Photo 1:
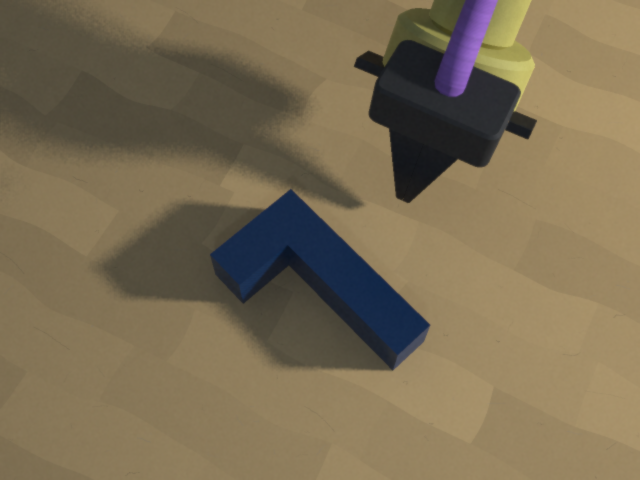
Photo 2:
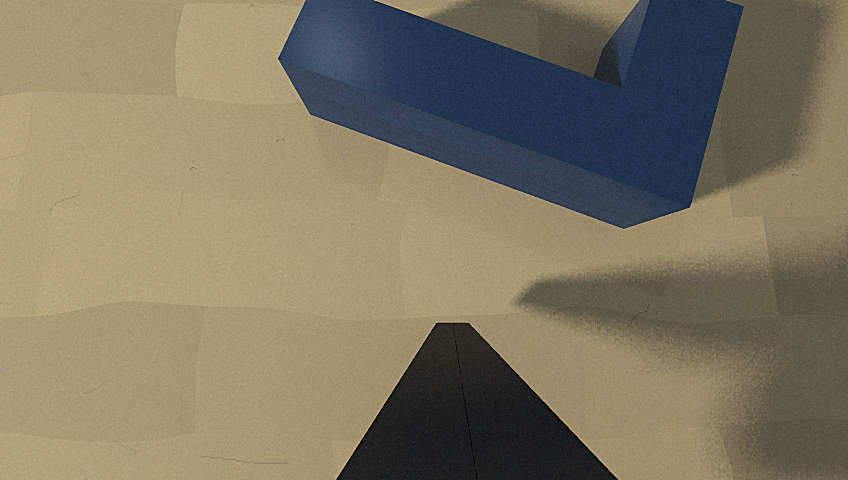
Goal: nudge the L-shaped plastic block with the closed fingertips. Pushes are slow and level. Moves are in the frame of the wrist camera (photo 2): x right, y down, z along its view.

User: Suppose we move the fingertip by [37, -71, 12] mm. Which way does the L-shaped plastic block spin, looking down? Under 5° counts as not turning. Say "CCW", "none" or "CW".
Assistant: CCW

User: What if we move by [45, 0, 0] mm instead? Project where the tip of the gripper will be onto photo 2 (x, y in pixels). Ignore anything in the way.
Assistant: [615, 329]
